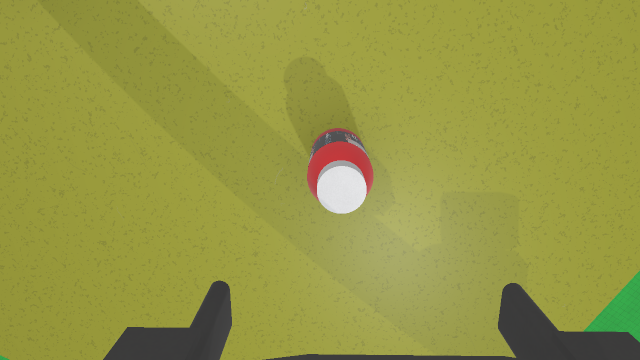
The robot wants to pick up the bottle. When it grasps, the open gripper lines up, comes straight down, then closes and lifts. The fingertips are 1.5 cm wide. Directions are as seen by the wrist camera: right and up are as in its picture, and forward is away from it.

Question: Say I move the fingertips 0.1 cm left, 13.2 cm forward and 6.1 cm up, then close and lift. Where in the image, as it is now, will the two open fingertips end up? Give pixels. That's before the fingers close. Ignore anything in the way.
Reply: (278, 131) and (400, 132)

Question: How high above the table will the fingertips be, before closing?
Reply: 7.8 cm

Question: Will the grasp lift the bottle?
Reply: No

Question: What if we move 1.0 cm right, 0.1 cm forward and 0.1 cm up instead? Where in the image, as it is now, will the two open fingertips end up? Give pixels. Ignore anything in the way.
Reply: (271, 299) and (538, 301)

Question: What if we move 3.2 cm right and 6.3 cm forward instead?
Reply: (340, 260) and (511, 261)

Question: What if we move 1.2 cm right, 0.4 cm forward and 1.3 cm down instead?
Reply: (279, 347) and (537, 350)

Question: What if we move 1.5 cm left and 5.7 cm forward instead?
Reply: (225, 262) and (401, 264)
